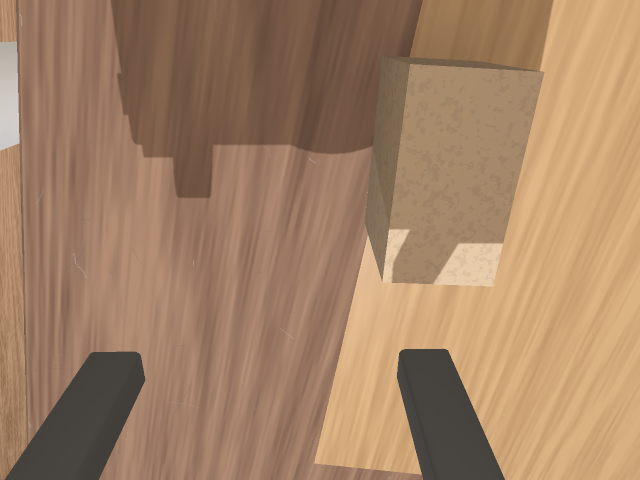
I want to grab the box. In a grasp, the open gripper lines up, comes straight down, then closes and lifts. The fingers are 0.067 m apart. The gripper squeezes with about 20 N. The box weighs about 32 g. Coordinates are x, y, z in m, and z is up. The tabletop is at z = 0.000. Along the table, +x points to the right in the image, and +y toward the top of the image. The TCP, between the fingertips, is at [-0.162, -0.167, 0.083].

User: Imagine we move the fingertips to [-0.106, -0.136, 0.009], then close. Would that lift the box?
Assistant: Yes

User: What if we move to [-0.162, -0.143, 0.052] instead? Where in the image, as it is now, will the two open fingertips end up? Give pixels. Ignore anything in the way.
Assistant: [166, 233] and [383, 232]

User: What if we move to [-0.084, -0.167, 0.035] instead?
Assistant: [405, 273] and [586, 272]

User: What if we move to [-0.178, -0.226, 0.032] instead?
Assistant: [169, 396] and [328, 394]

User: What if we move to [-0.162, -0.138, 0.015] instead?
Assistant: [192, 182] and [370, 182]
